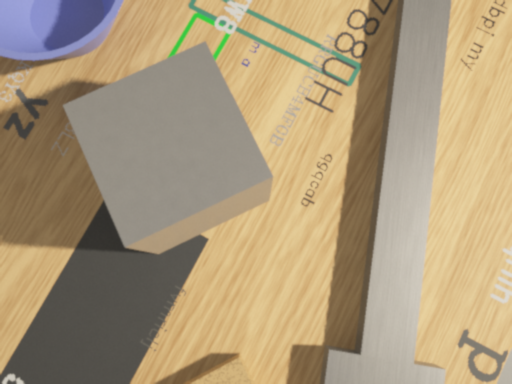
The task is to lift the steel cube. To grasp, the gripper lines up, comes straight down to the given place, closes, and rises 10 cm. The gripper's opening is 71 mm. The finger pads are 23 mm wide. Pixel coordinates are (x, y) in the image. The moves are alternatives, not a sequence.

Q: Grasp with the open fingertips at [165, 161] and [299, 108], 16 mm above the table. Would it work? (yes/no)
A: no

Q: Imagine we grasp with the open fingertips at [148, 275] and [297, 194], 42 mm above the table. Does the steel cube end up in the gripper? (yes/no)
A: no
